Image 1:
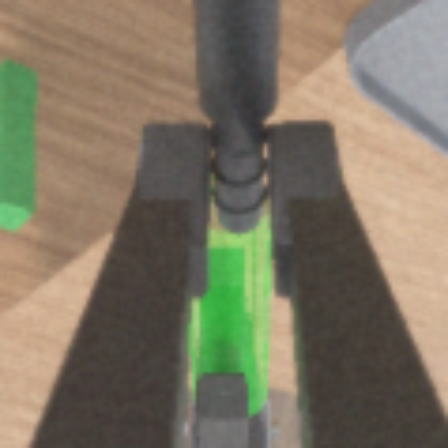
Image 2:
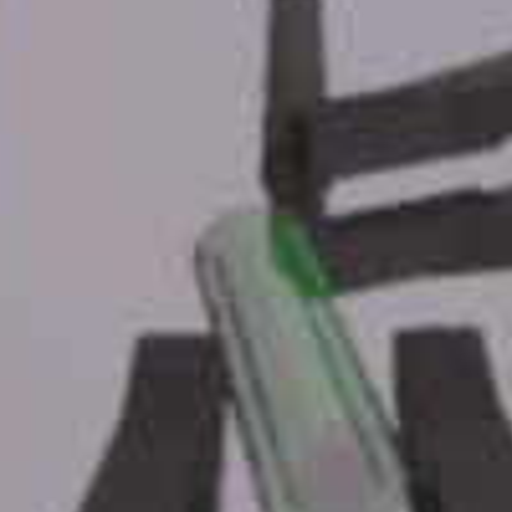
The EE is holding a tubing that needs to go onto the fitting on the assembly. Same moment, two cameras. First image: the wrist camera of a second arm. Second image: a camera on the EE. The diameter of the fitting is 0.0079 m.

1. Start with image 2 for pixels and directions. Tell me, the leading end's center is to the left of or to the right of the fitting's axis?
Left
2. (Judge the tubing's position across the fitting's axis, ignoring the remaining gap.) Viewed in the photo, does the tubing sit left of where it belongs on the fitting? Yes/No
Yes
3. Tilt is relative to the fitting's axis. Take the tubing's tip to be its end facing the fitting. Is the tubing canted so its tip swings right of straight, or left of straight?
Left
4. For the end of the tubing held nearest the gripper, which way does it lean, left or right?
right
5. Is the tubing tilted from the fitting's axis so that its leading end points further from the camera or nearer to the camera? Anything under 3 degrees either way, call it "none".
none
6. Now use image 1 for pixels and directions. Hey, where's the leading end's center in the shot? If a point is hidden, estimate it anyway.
(227, 198)
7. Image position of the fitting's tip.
(239, 217)
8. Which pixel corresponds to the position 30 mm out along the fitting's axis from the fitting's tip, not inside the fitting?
(241, 315)
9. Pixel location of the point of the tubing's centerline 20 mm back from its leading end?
(228, 282)
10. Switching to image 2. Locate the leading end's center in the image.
(250, 257)
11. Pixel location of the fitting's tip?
(298, 258)
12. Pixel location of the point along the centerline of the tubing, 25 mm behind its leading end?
(285, 353)
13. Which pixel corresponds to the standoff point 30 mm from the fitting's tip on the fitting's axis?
(300, 380)
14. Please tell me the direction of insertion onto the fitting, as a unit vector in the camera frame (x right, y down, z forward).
[-0.04, -0.29, 0.96]
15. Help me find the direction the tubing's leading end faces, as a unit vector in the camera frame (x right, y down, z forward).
[-0.21, -0.27, 0.94]
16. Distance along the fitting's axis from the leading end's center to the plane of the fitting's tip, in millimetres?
3 mm
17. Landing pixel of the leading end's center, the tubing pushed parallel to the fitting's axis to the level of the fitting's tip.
(250, 246)
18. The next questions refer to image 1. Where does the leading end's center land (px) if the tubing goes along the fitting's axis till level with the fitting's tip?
(227, 186)
